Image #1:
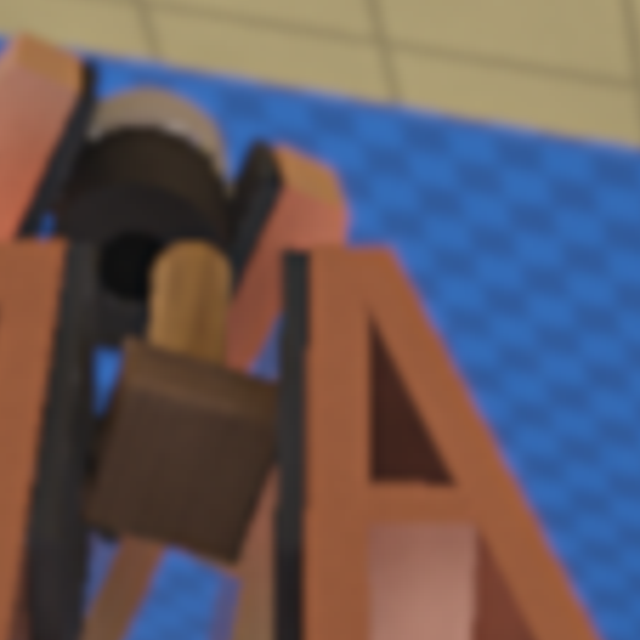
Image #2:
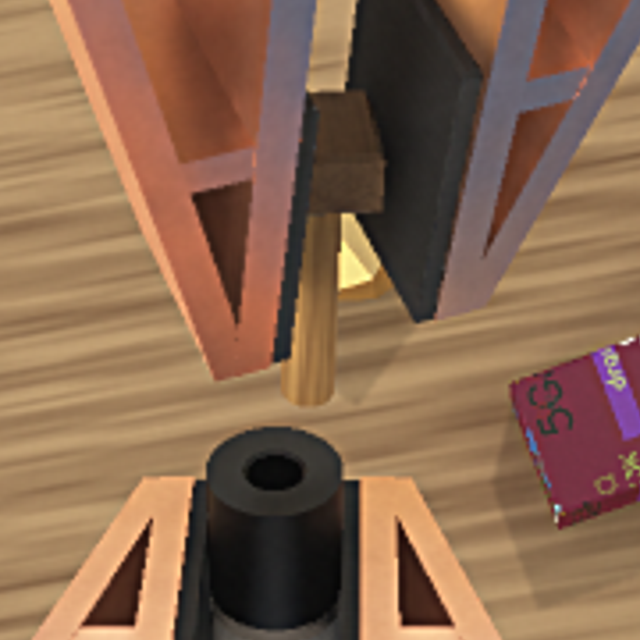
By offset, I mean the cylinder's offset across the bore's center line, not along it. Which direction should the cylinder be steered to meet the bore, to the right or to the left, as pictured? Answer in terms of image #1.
It should be steered to the left.
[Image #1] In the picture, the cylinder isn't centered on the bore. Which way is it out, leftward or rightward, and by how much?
Rightward, 4 mm
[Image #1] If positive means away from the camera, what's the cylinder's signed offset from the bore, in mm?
-2 mm
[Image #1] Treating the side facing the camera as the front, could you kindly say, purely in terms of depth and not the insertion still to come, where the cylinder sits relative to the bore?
In front of it
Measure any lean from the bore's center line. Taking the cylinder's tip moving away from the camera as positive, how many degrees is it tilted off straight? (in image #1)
-4°
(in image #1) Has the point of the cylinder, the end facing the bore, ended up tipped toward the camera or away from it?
Toward the camera
